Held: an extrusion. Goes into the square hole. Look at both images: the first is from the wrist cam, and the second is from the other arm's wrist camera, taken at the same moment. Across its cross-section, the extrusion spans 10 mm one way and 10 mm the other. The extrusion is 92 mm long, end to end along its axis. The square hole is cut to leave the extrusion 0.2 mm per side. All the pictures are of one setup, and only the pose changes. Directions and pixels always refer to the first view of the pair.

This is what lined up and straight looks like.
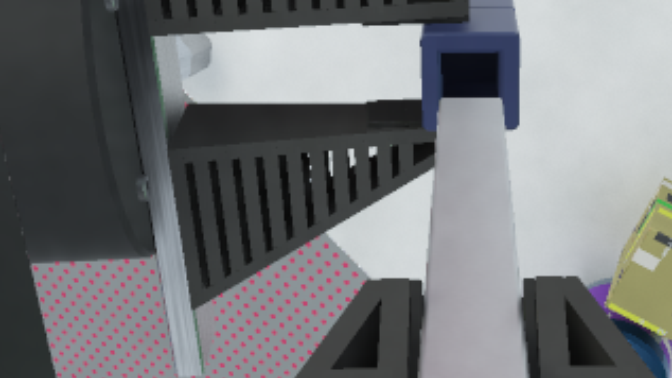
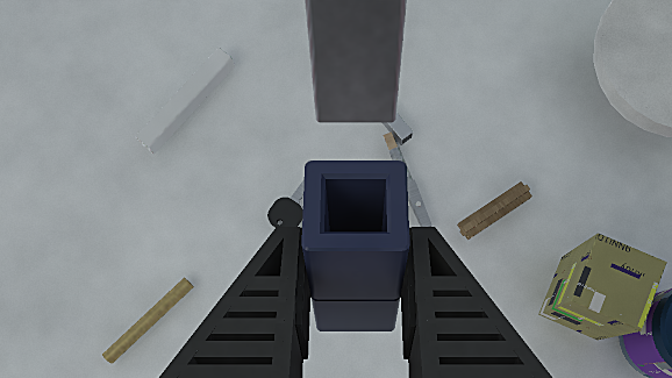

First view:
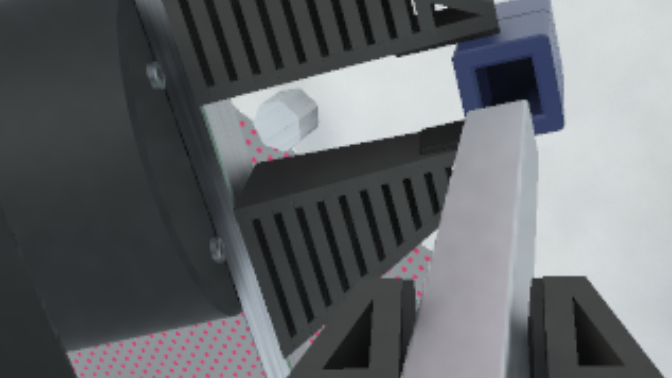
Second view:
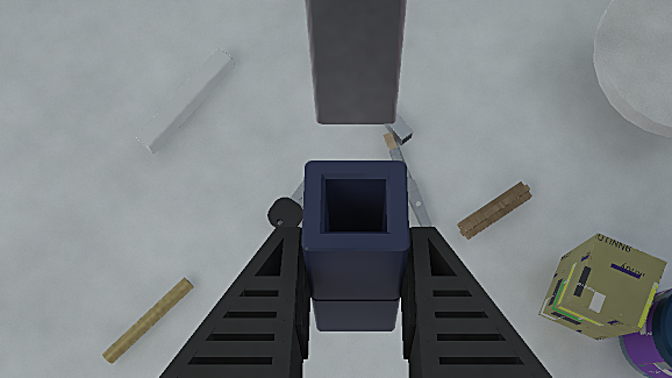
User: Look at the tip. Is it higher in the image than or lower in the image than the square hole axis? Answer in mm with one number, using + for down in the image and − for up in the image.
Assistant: 0.0
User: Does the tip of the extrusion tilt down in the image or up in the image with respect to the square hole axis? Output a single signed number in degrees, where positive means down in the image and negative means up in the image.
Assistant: 0
